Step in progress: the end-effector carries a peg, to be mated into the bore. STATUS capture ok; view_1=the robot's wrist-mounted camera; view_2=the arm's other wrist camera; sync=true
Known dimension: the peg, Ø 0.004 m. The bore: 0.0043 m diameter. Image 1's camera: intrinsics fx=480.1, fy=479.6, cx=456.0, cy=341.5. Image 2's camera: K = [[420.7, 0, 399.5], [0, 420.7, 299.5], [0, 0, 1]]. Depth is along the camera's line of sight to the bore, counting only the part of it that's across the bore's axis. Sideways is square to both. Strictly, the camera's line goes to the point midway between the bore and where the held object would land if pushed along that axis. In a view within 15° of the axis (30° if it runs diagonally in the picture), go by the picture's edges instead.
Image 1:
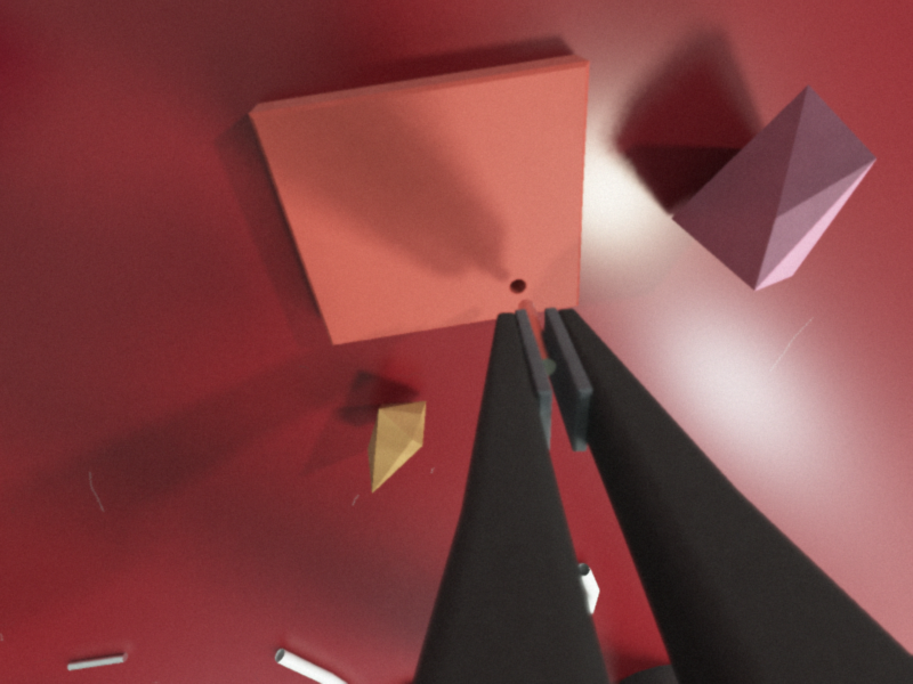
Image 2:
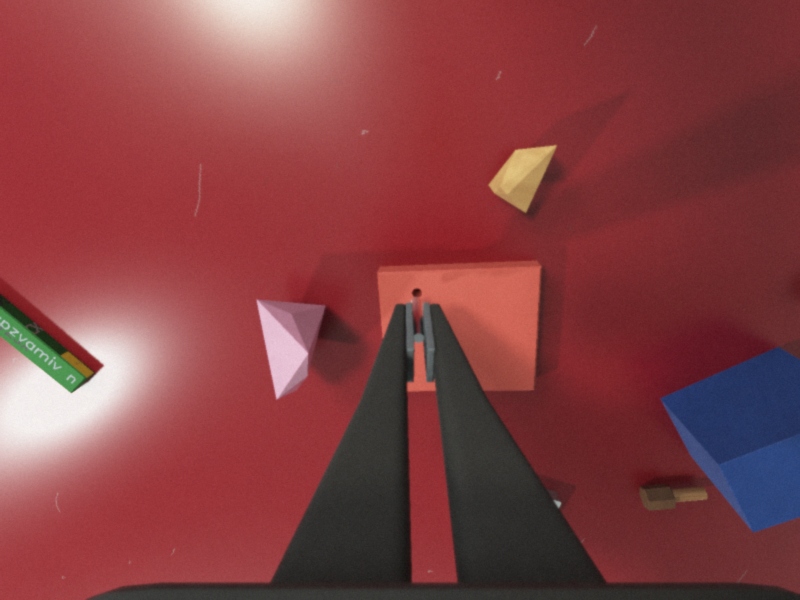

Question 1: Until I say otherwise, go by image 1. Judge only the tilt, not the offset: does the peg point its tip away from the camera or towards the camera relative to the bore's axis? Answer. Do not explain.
Away
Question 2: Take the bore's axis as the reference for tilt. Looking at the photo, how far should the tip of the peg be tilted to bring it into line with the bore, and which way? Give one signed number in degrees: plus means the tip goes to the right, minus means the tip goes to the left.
-2°
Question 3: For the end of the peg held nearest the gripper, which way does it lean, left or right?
left
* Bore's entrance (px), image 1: (517, 286)
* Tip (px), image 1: (526, 306)
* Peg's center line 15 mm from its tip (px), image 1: (535, 336)
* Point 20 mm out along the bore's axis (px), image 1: (535, 331)
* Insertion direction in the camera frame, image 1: [-0.10, -0.61, 0.79]
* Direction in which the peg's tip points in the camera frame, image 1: [-0.01, -0.50, 0.87]
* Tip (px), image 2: (416, 301)
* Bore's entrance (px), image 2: (417, 293)
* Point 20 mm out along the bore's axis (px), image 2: (414, 310)
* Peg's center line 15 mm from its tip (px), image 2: (417, 319)
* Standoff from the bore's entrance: 9.6 mm
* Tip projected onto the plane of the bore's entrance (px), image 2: (417, 293)
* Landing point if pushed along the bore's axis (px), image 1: (518, 286)
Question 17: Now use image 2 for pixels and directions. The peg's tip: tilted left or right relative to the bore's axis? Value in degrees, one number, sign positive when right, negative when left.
-5
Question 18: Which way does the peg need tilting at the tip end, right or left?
Right
